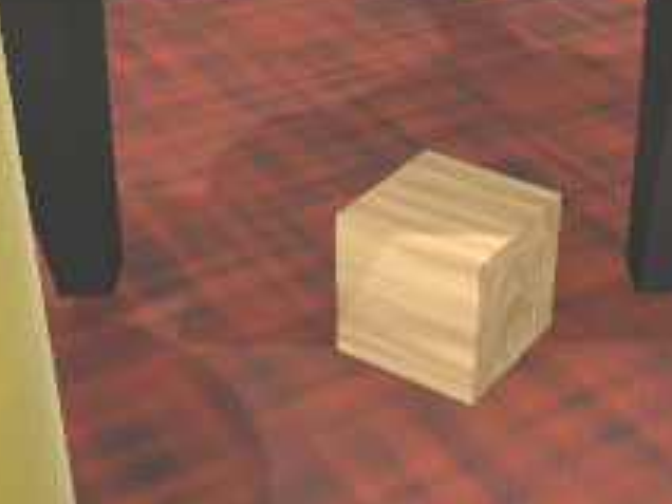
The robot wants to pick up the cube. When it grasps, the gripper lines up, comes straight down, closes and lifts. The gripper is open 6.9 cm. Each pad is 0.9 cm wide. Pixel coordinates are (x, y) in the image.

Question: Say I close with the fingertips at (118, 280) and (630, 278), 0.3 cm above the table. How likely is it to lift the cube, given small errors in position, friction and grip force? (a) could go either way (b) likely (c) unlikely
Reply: a
